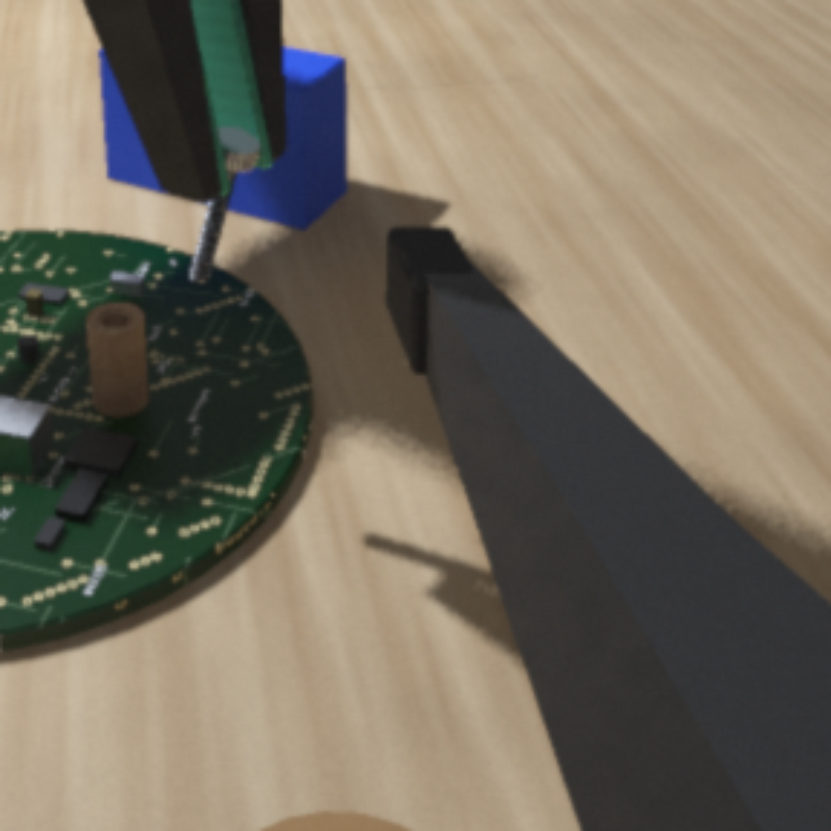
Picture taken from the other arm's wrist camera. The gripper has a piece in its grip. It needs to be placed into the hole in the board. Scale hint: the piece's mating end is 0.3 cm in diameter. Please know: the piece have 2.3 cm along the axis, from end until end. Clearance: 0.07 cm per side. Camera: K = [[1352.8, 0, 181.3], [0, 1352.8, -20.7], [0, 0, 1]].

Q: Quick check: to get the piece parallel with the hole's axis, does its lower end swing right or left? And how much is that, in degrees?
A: 14° right
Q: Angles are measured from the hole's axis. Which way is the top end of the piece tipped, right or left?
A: It's tipped right.
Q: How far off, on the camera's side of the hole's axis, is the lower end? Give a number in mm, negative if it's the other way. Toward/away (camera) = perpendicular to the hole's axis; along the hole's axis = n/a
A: 17
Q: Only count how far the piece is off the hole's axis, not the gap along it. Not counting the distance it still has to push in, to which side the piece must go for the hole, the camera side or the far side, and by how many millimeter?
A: To the far side, 17 mm.
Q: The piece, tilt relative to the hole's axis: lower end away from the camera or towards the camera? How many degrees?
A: 6° away
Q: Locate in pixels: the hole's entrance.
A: (115, 318)
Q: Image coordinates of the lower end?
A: (199, 276)
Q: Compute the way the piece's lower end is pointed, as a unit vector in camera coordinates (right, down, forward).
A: [-0.21, 0.89, 0.40]
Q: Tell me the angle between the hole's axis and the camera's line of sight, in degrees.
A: 58
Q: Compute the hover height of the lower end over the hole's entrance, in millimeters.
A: 17
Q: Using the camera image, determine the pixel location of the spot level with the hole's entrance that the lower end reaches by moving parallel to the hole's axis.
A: (204, 375)
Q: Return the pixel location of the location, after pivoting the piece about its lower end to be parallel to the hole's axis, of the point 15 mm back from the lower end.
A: (195, 184)
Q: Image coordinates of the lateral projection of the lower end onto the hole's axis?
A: (108, 225)
